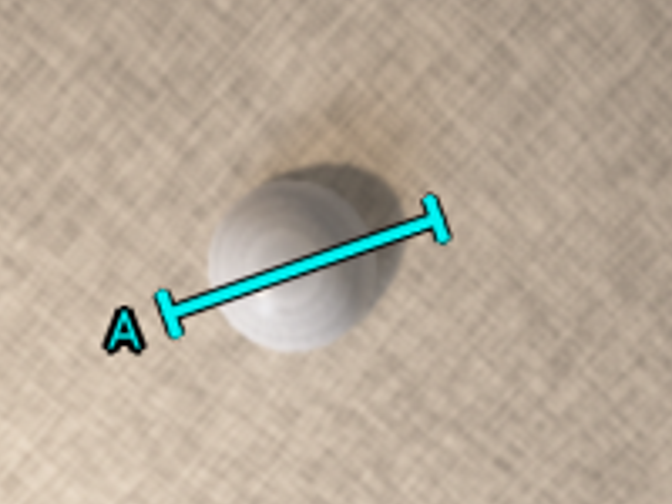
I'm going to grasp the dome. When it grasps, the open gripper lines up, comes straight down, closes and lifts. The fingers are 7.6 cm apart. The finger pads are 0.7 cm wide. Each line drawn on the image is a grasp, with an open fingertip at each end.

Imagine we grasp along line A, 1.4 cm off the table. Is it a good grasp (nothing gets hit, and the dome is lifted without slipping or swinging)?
No
